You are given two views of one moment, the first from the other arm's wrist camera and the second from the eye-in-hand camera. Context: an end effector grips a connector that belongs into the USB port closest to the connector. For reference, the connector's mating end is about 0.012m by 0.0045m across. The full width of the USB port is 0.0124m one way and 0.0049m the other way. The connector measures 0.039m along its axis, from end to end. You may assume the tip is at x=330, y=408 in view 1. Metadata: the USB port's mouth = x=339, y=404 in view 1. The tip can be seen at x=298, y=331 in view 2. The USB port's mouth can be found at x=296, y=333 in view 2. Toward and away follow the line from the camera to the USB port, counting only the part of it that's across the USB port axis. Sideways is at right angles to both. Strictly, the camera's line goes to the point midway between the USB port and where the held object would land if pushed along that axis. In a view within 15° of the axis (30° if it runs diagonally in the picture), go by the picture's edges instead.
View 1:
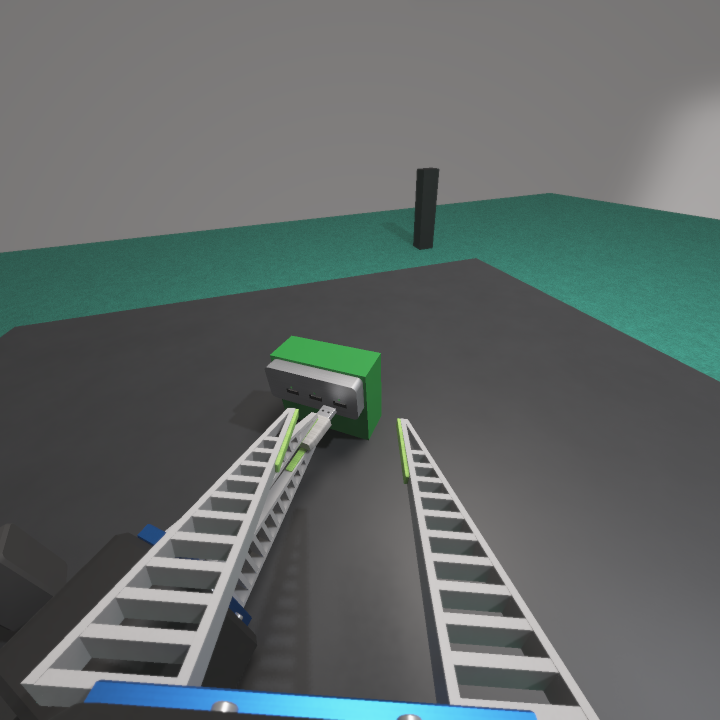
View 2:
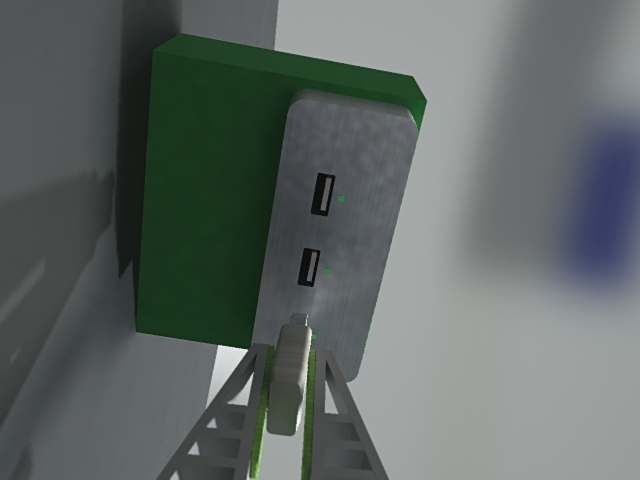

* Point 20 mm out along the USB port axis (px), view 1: x=328, y=421
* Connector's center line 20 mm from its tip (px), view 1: x=316, y=426
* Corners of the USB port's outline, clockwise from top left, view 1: x=332, y=400, x=346, y=404, x=346, y=408, x=333, y=404
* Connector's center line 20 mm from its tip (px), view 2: x=291, y=367
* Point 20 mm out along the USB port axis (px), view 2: x=292, y=373
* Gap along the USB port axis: 6.9 mm
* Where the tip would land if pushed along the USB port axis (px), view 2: x=299, y=318
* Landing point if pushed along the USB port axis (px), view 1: x=334, y=402

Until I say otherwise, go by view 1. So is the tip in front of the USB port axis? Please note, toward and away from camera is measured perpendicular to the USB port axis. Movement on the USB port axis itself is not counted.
No

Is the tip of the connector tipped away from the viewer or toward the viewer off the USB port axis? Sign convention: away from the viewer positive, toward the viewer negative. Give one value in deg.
-5.3

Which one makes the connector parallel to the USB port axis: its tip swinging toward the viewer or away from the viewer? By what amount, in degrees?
5.3° away

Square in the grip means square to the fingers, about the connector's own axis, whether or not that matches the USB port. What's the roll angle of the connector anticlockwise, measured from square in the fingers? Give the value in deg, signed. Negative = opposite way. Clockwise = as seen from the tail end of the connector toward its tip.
-0.1

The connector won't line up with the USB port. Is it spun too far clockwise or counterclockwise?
It's spun 4.2° too far counterclockwise.
